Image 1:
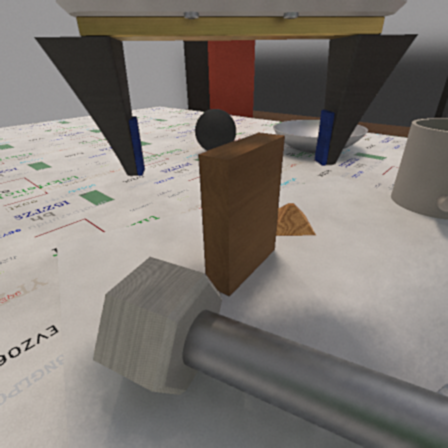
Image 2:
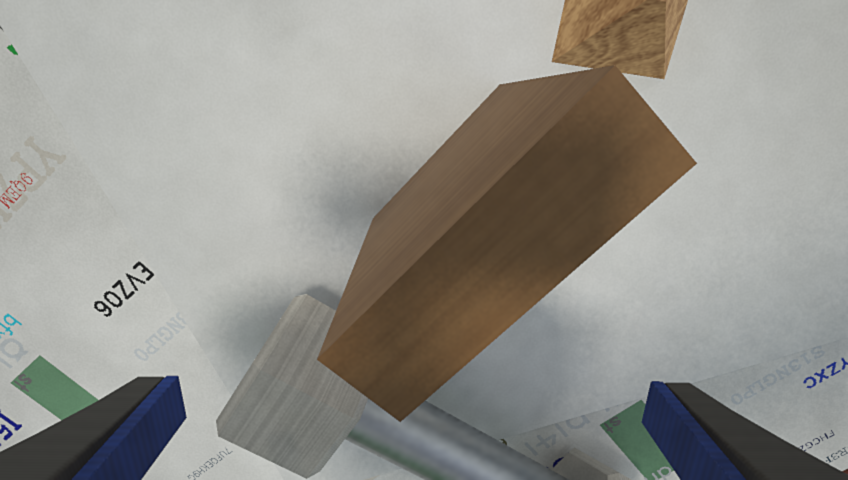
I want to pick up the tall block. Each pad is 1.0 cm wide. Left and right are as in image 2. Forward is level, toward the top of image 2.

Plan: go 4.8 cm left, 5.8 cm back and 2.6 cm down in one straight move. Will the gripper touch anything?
No.
